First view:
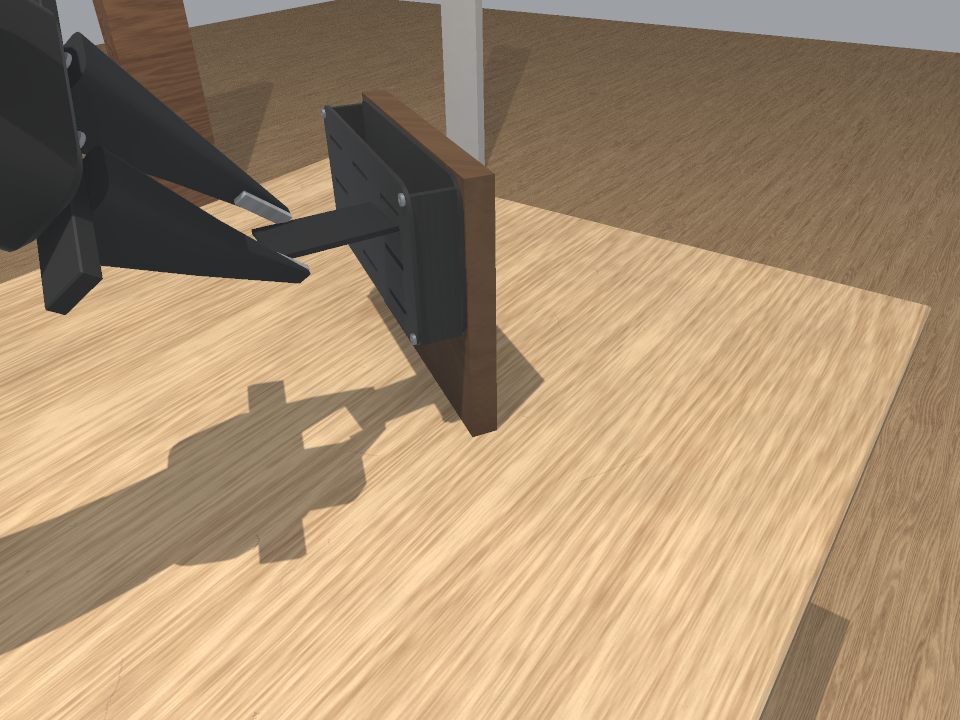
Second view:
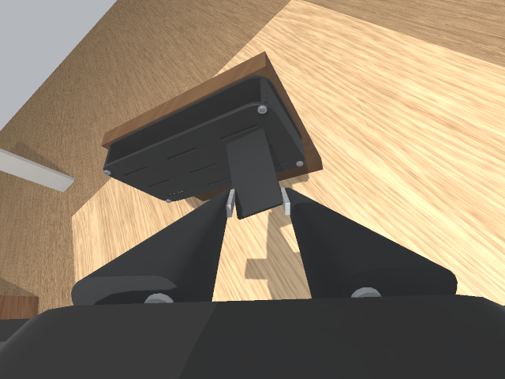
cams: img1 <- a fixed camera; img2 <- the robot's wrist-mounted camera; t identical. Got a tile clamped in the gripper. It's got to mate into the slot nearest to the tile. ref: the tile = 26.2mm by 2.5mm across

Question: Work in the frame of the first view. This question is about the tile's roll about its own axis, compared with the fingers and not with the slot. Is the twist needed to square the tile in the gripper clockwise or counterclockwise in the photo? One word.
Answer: clockwise
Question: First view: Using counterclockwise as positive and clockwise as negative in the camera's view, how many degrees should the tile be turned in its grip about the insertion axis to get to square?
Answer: -22°
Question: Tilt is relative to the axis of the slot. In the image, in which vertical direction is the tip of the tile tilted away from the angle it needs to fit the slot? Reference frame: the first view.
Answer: Up
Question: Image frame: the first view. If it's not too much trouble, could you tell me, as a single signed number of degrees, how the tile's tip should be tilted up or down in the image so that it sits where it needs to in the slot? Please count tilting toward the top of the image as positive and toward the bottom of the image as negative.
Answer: -3°
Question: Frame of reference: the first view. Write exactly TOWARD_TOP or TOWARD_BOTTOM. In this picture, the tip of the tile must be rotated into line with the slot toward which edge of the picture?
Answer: TOWARD_BOTTOM
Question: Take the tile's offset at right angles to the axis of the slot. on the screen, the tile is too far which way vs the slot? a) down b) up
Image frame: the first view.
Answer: a
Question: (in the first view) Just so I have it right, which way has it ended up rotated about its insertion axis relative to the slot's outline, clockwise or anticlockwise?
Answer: Clockwise
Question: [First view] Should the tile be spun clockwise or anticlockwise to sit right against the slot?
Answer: anticlockwise
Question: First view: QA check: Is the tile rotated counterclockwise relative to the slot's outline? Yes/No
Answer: No
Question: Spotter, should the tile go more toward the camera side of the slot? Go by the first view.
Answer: No
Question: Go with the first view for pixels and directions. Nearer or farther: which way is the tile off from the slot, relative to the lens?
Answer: Nearer
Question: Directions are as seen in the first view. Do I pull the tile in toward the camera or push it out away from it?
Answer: Push it out away from the camera, 1.7 mm.
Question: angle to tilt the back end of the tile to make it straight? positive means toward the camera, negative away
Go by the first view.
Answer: -9°
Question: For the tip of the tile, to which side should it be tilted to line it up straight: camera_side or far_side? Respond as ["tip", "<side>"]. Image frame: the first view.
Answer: ["tip", "camera_side"]
